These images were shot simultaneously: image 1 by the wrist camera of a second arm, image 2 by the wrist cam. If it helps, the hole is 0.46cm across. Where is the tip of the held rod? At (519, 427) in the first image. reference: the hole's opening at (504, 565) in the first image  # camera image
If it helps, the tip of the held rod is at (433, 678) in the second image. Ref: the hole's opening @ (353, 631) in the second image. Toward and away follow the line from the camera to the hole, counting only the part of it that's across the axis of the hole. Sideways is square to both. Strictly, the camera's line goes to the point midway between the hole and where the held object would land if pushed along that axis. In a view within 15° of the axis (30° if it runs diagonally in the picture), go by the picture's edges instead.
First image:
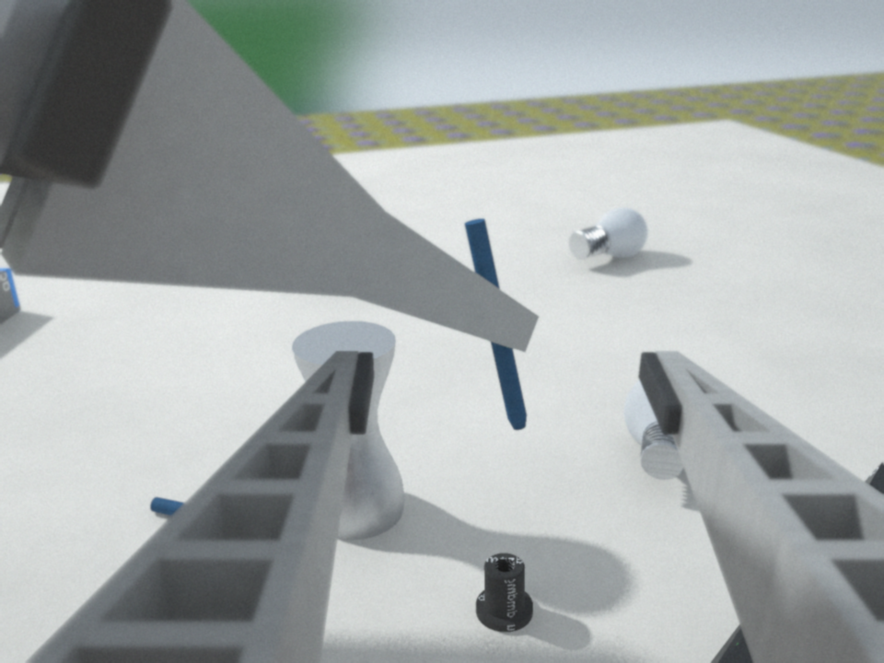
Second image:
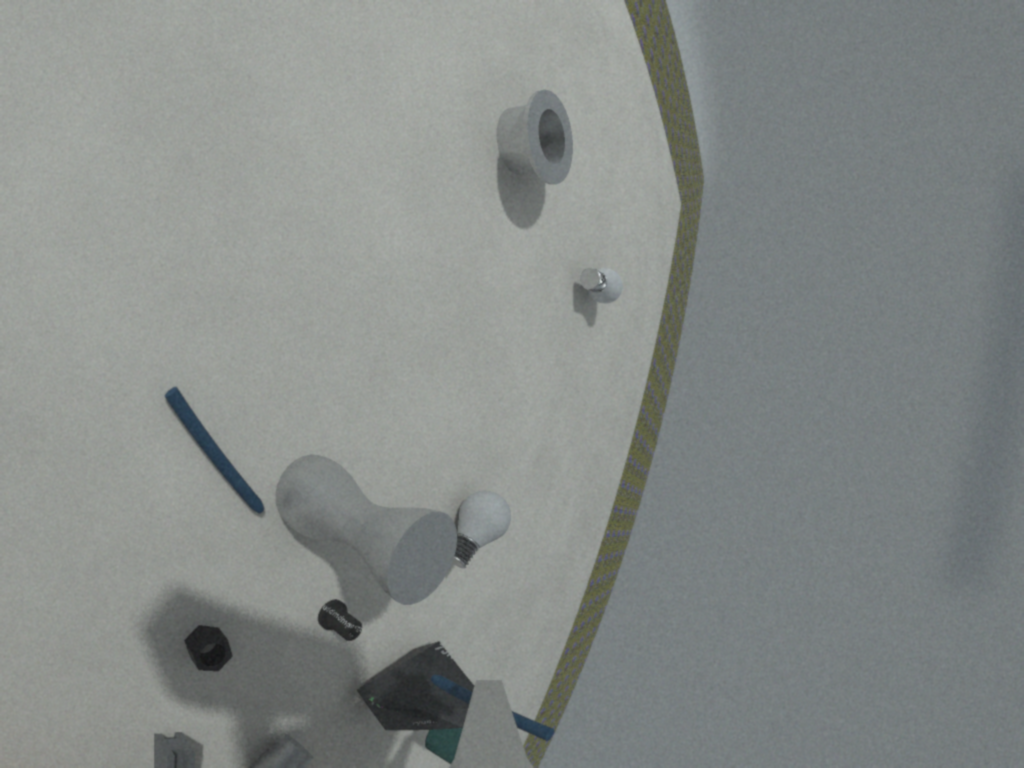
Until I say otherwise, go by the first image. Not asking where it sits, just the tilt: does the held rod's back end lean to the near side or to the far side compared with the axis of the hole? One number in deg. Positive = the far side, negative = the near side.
5
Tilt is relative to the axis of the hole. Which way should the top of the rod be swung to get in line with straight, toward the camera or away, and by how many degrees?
Toward the camera, 5°
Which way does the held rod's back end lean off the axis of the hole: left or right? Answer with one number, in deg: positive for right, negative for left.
-12
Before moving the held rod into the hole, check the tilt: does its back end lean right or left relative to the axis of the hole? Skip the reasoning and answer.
left
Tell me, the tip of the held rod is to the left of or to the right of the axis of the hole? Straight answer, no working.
right
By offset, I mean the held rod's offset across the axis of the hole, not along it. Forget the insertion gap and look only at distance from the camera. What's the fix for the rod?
Move it toward the camera.
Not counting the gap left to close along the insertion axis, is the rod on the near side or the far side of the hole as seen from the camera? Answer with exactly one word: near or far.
far
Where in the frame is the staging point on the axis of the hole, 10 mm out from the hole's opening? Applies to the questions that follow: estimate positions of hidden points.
(504, 528)
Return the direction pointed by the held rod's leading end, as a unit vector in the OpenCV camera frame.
[0.22, 0.92, 0.32]
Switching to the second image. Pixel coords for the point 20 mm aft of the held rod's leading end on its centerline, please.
(481, 703)
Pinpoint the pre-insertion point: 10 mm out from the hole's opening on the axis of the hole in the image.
(372, 645)
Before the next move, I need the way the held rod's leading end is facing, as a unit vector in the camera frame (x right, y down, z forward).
[-0.80, 0.02, 0.60]
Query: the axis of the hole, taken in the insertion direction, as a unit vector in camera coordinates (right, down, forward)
[-0.85, -0.17, 0.50]
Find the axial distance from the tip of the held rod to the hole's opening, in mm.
34.6
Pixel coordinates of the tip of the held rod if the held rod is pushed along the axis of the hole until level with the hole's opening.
(361, 628)
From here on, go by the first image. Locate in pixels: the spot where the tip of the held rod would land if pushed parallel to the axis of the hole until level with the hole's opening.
(517, 560)
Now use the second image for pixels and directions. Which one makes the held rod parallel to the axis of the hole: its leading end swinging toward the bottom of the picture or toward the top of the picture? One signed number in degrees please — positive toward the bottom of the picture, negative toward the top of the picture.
-2
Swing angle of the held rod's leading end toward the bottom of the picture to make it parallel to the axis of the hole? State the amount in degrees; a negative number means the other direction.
-2
